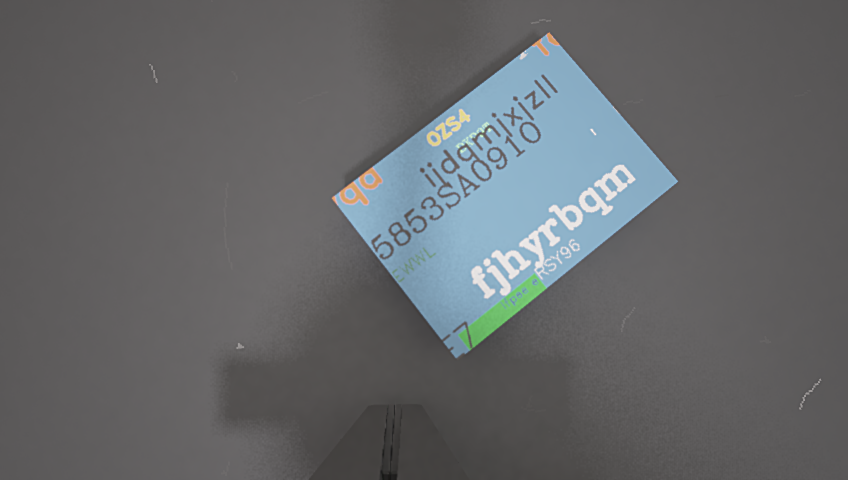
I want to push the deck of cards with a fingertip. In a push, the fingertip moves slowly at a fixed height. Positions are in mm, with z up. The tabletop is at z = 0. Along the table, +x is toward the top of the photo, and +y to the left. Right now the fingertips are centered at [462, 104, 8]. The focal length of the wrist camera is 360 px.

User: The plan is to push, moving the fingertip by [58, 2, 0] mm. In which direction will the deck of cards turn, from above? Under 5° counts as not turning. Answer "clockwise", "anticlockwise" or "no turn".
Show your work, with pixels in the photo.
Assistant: The push goes from [395, 409] to [389, 228].
In the photo, it goes mostly up.
The center of mass is at [499, 195].
The push's line passes left of the center of mass.
Pushing up, left of the center of mass, turns it clockwise.
Answer: clockwise
